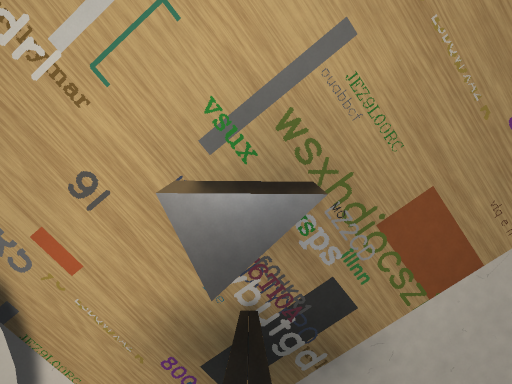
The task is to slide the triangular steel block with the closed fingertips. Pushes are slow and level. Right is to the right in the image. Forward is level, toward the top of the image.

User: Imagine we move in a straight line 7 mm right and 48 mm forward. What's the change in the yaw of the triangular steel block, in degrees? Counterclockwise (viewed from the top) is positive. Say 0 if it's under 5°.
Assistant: 15
